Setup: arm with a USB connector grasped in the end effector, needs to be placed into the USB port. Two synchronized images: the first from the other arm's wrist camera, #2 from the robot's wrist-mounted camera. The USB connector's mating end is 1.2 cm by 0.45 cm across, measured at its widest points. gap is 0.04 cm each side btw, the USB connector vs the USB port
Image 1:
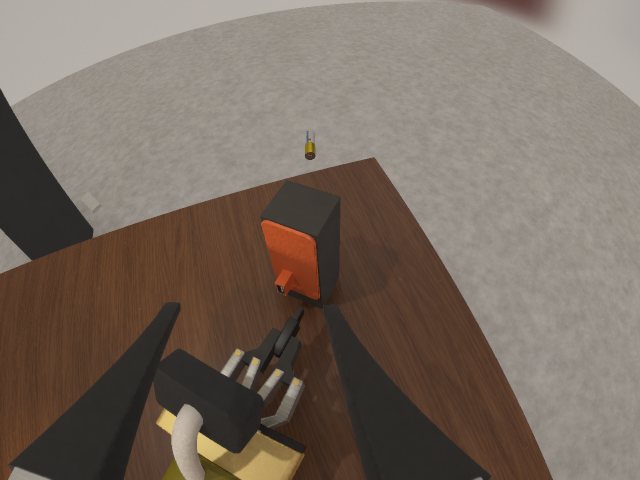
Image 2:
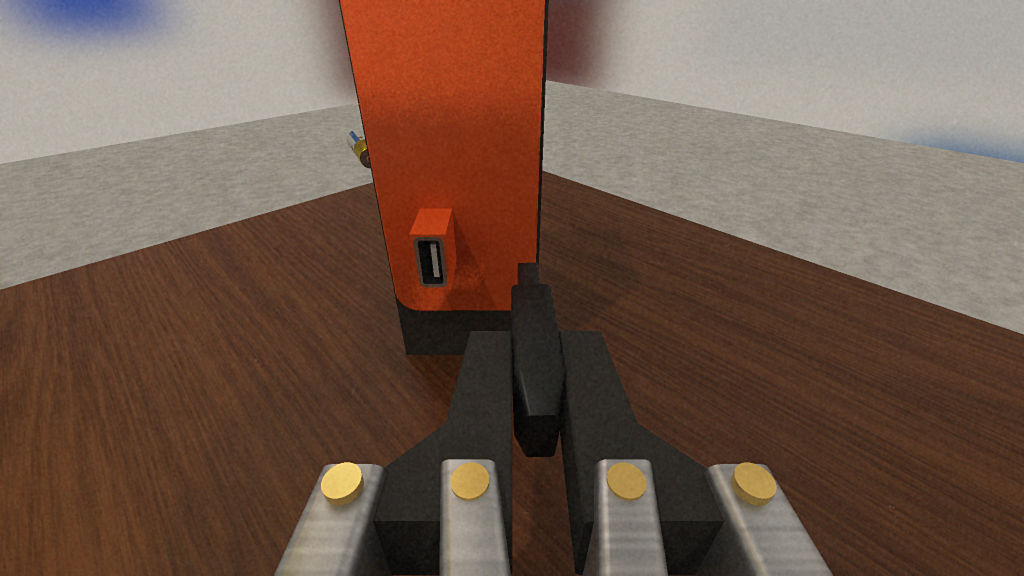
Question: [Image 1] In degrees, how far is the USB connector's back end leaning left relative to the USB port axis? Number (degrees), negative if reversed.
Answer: -1

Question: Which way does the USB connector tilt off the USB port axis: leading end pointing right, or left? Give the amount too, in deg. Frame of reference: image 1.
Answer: Left, 1°

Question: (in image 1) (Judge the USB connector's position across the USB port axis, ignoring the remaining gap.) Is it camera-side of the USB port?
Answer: Yes.

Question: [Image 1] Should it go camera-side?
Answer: No.

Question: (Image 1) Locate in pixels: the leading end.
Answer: (301, 309)

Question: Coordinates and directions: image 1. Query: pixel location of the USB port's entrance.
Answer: (280, 289)

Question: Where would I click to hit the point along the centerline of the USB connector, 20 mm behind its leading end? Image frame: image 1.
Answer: (290, 331)

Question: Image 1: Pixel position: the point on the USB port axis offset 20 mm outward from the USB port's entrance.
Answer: (268, 309)

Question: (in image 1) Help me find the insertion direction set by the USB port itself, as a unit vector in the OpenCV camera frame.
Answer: [0.43, -0.74, 0.52]

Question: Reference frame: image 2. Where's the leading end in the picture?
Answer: (527, 283)

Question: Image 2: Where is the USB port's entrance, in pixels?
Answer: (430, 262)

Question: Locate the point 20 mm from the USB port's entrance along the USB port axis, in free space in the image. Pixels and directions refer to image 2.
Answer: (416, 312)

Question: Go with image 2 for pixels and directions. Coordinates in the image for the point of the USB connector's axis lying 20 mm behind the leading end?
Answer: (532, 341)

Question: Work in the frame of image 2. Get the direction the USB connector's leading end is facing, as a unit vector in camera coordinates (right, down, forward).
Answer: [-0.02, -0.57, 0.82]

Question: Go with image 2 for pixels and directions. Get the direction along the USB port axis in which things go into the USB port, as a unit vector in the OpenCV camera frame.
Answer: [0.00, -0.57, 0.82]

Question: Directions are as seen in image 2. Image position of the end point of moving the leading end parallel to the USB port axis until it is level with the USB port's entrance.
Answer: (526, 264)

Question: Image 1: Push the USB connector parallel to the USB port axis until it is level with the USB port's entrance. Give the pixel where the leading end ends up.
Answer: (306, 300)

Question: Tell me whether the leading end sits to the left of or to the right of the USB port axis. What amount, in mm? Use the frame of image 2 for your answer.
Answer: Right, 24 mm

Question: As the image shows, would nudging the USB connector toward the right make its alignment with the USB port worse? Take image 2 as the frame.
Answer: Yes
